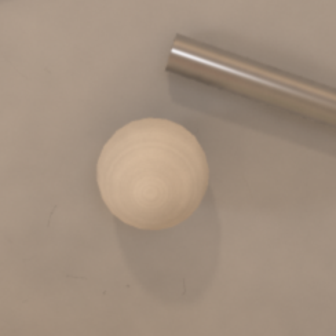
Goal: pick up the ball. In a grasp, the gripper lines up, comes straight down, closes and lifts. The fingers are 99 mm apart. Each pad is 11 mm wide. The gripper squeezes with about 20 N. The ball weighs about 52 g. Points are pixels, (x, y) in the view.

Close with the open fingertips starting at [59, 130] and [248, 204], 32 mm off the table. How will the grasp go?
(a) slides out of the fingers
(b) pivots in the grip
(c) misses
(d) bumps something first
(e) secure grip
e
